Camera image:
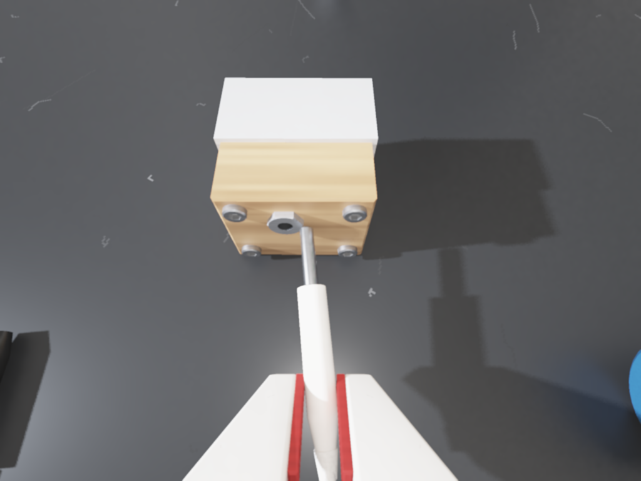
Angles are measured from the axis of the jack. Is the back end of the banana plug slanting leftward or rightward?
It slants rightward.
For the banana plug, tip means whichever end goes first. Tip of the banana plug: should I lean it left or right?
Right.
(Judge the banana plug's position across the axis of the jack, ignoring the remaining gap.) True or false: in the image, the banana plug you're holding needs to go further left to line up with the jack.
True
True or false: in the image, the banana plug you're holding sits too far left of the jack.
False
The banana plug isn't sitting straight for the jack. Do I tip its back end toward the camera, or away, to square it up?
Toward
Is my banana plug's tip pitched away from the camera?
No.
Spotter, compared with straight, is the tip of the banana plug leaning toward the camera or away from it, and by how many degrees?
Toward the camera, 5°
